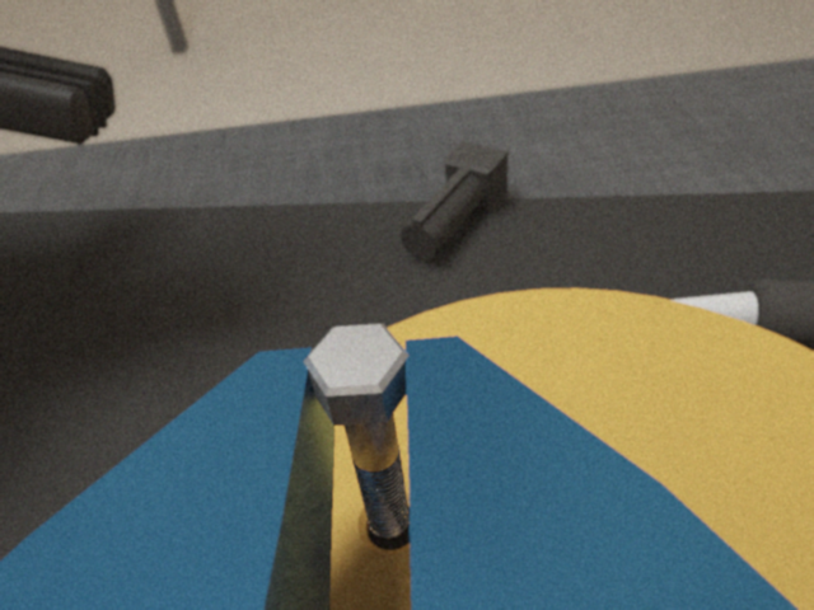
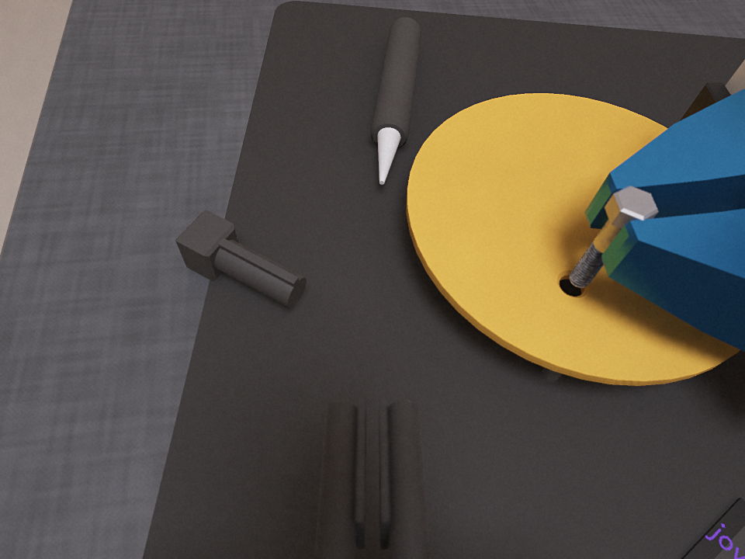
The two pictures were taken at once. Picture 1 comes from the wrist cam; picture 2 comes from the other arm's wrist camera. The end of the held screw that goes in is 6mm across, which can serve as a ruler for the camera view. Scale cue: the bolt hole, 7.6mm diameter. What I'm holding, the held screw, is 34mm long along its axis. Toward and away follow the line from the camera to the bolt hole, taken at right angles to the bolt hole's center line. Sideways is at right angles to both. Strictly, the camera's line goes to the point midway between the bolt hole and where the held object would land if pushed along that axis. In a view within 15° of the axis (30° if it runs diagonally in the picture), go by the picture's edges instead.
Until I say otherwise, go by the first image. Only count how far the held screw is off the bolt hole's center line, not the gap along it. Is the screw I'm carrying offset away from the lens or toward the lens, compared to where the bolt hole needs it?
It's offset toward the lens.
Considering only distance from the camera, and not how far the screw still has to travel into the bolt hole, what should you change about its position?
Move it farther from the camera
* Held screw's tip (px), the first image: (389, 518)
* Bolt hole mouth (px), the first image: (391, 521)
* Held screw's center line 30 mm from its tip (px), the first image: (361, 381)
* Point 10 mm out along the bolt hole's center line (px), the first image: (383, 485)
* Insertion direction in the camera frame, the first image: [0.05, 0.72, 0.69]
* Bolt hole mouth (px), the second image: (573, 283)
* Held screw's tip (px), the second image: (578, 279)
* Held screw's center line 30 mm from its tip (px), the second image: (628, 212)
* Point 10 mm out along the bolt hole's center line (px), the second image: (587, 264)
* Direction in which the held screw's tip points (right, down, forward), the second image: [-0.07, 0.54, 0.84]
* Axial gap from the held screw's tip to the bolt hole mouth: 2 mm
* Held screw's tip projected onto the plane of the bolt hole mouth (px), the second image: (575, 283)
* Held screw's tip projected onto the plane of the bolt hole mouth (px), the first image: (390, 526)
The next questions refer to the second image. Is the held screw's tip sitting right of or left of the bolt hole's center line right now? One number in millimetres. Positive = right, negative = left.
1
